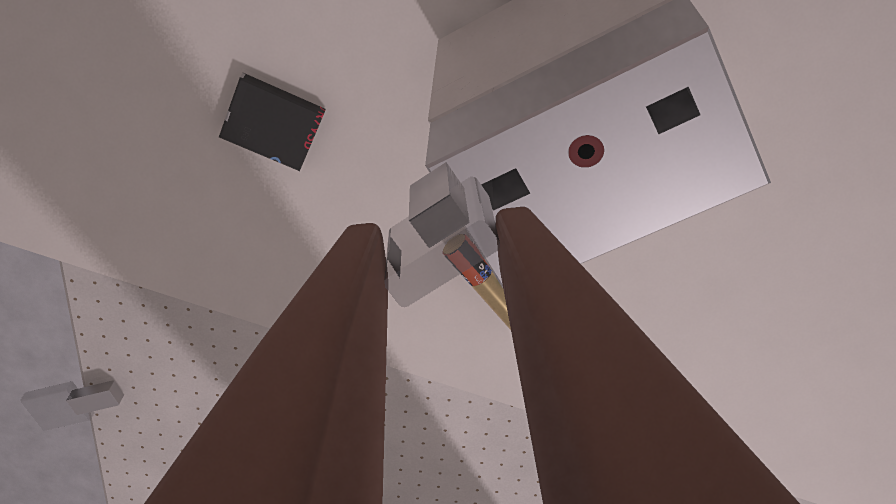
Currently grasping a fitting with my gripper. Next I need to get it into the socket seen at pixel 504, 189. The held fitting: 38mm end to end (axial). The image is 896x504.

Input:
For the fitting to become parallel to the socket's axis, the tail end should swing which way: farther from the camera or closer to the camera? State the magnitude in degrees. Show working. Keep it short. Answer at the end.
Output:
If it were straight, the fitting would be seen about 28° from end-on
It's seen about 18° from end-on
Its tail end leans 28 - 18 = 10° closer to the camera, so its tip points farther from the camera
Answer: farther, 10°

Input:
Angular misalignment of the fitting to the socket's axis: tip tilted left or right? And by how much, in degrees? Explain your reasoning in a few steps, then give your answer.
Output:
Tip at (437, 185)
30 mm back along its center line: (440, 244)
If it were straight, that would be at (428, 274)
The difference has a component of 11.9 px right
At about 6.27 px/mm, that's 11.9 / 6.27 = 1.9 mm
Its tail end leans asin(1.9 / 30) = 4° that way, so its tip points left
Answer: left, 4°

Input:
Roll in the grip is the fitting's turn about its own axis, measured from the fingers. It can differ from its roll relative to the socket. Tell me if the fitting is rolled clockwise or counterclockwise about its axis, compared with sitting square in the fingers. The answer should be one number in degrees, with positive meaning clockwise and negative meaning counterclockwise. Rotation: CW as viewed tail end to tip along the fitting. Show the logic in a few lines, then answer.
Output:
Across its tip, its midline runs from (419, 197) to (454, 174)
Square in the fingers, that would run from (416, 188) to (457, 183)
So it's rolled about 28° counterclockwise
Answer: -28

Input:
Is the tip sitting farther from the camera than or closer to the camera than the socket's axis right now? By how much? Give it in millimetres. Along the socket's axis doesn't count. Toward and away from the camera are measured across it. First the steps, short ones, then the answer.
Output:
Tip at (437, 185), socket at (504, 189)
Gap along the axis ≈ 25.2 mm
Pushed straight in, it lands at (442, 130)
Its miss has a component of 58.5 px closer to the camera
Scale that way ≈ 4.08 px/mm
Offset = 58.5 / 4.08 = 14.3 mm
Answer: closer, 14.3 mm

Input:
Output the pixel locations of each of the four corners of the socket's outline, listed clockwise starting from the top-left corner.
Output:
(478, 185), (516, 167), (530, 193), (493, 210)

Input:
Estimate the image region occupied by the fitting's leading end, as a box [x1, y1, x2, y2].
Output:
[411, 162, 462, 208]

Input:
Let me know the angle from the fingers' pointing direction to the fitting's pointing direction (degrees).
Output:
0°

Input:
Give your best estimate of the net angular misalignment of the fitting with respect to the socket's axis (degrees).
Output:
11°
